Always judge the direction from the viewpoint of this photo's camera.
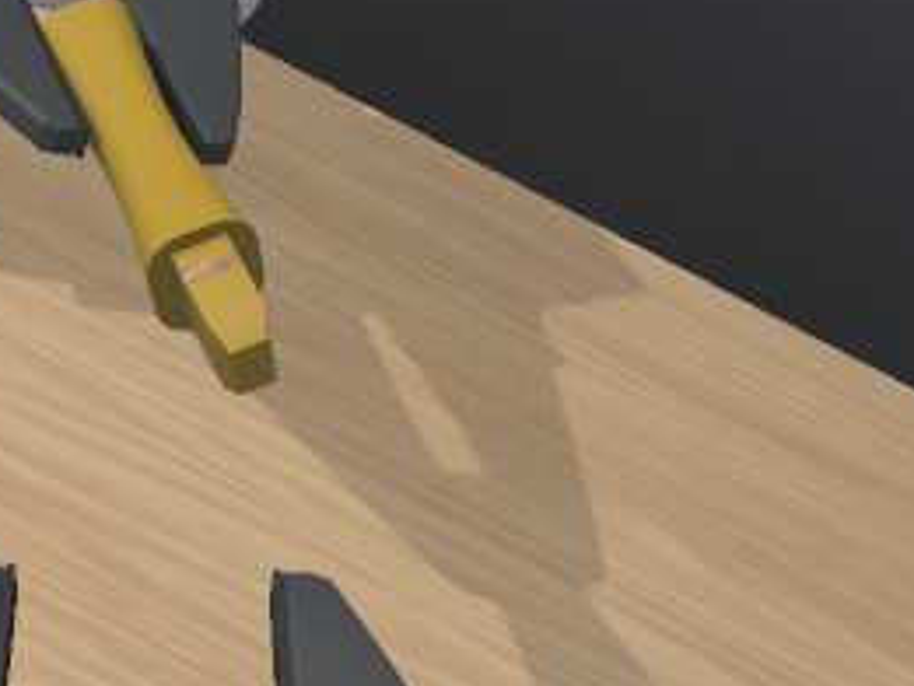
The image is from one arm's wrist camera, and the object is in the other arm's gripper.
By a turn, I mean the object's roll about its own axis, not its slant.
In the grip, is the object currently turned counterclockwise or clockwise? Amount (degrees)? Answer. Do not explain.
29° counterclockwise
